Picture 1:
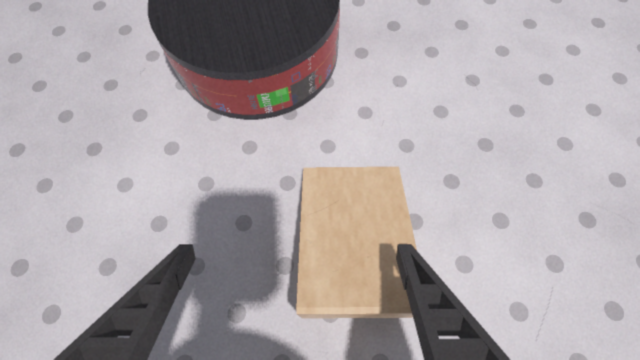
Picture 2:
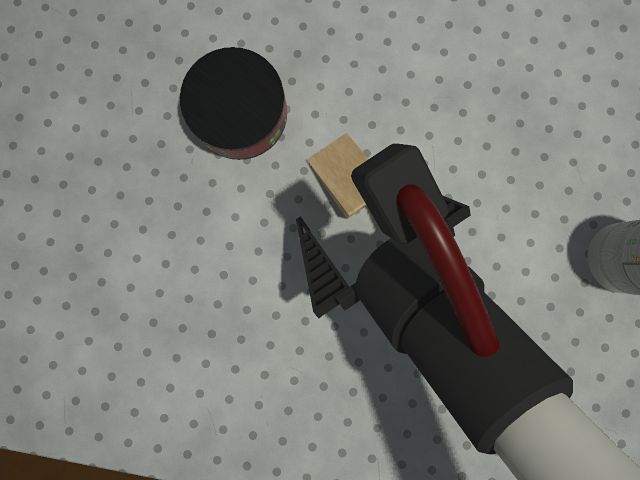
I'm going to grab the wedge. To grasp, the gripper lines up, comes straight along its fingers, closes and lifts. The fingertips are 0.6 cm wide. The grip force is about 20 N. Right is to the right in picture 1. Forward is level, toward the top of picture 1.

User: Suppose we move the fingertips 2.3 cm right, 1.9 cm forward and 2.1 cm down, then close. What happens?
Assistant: It's held firmly, and lifts cleanly.
